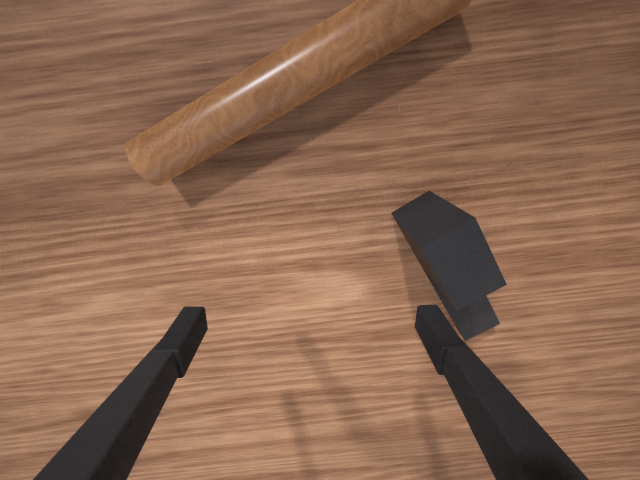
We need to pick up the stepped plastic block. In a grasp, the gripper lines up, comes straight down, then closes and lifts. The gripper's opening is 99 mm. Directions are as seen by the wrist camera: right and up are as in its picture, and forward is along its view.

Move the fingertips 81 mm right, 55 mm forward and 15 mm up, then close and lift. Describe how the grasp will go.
It slips out as the fingers close.

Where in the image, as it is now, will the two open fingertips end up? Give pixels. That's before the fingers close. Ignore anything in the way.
(362, 273) and (513, 272)

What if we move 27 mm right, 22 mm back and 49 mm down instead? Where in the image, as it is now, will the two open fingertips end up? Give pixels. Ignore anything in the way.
(255, 452) and (498, 448)

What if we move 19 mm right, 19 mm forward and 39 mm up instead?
(256, 235) and (440, 234)

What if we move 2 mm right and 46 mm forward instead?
(236, 299) and (395, 298)
